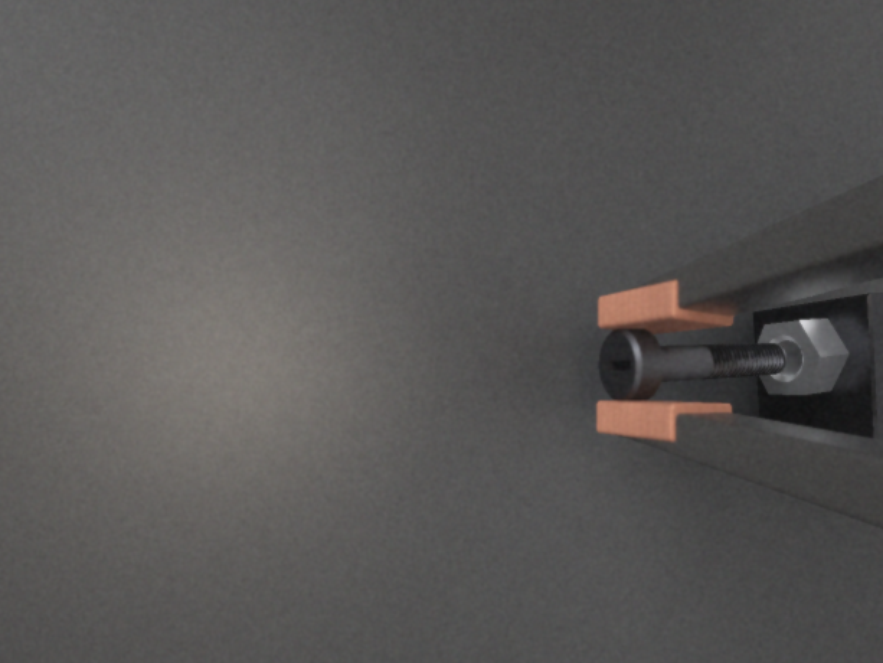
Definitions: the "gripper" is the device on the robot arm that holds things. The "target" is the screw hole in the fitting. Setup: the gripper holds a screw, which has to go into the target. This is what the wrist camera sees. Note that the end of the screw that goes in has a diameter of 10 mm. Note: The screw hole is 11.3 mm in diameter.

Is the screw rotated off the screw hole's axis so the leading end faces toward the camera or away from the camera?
away
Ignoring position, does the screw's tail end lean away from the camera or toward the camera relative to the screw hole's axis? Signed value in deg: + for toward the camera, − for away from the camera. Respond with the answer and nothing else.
2
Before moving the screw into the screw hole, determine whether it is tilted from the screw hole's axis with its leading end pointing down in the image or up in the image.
down
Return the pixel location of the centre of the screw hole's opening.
[783, 358]
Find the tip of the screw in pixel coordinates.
[774, 358]
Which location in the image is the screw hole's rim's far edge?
[768, 360]
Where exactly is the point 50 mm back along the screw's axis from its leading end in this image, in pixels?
[641, 364]
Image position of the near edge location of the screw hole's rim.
[798, 357]
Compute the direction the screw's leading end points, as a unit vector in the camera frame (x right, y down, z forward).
[0.89, -0.06, 0.45]
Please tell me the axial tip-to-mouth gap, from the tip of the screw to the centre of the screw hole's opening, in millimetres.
4.4 mm
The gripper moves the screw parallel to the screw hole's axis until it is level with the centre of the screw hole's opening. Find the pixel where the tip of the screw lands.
[784, 357]
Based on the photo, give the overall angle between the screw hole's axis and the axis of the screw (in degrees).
3 degrees
